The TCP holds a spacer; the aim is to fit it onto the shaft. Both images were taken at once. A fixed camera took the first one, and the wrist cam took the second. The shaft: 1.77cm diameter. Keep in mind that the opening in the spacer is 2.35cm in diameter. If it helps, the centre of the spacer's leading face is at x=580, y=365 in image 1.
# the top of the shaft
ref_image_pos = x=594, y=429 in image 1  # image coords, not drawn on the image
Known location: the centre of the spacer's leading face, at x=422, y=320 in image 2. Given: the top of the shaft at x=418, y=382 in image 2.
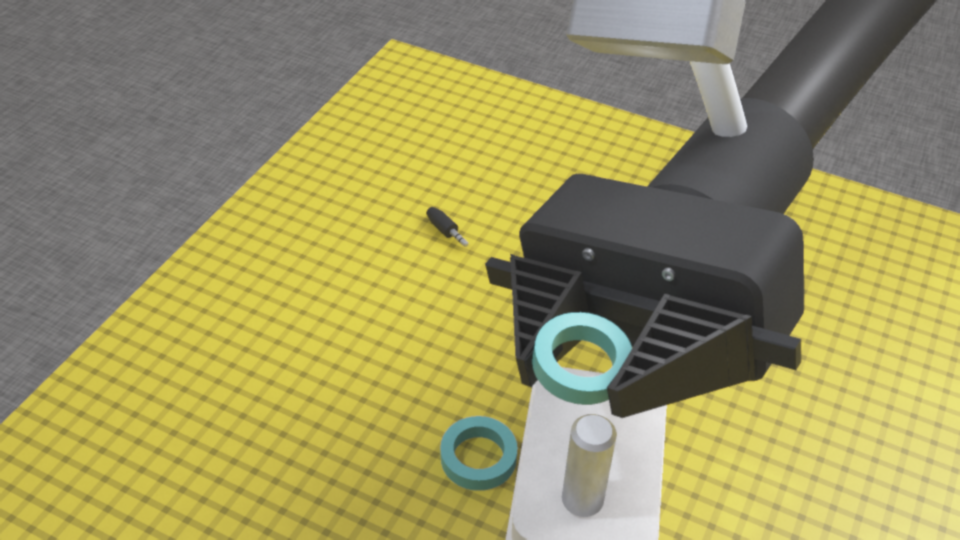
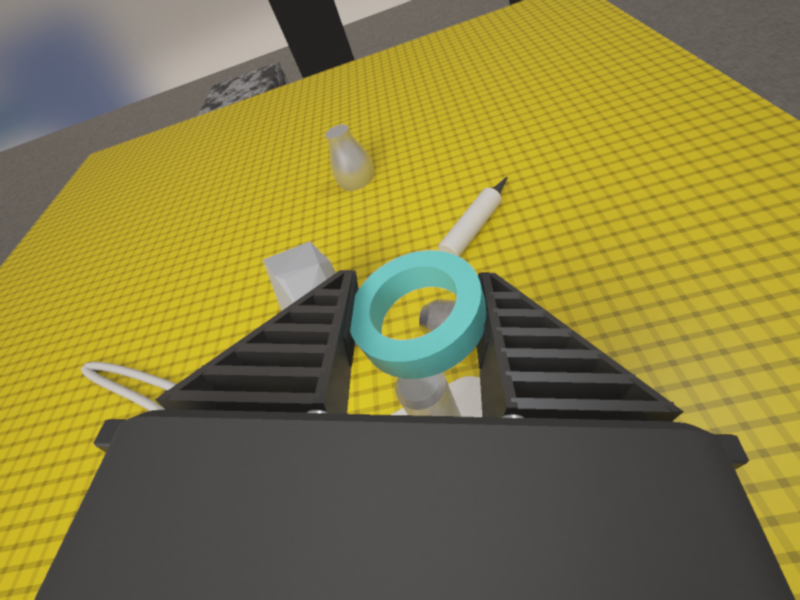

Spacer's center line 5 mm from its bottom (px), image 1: x=582, y=357
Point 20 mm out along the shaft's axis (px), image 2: x=402, y=350
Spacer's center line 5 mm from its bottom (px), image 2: x=416, y=309
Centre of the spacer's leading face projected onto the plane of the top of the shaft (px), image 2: x=446, y=378
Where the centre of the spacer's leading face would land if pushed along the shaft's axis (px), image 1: x=573, y=418

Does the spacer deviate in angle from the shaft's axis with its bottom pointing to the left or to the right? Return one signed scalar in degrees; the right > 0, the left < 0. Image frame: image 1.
-3

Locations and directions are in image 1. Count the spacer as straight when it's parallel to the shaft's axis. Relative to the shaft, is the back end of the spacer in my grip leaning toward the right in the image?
Yes

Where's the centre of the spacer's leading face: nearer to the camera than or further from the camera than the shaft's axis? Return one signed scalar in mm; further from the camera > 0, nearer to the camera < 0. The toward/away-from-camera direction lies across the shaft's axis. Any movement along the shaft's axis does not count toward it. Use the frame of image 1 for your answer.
3.4

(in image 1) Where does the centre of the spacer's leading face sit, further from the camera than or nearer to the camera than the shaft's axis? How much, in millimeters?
Further, 3.4 mm

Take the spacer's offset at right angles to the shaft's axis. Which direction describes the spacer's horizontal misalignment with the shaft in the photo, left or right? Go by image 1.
Left

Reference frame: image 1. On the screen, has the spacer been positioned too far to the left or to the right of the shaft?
It has been positioned too far to the left.

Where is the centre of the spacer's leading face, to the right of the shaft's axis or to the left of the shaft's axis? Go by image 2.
Right

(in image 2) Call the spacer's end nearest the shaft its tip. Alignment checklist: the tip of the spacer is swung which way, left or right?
right

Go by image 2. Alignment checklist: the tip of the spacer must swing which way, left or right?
left
